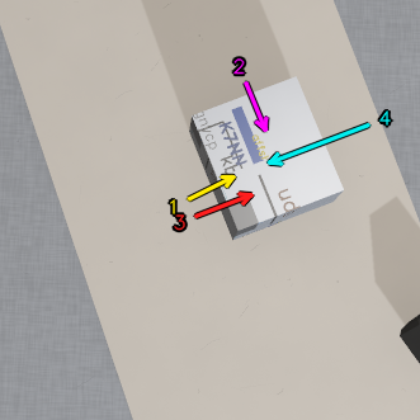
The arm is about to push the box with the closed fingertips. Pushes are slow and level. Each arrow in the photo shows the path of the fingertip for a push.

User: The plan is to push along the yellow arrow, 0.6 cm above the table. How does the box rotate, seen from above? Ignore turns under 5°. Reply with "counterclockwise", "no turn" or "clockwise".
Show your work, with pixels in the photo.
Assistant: The push goes from [189, 198] to [233, 176].
In the photo, it goes mostly right.
The center of mass is at [264, 159]. Projected to the push's height, it's at [261, 164].
The push's line passes through the center of mass.
Pushing right, through the center of mass, slides it with almost no turn.
Answer: no turn
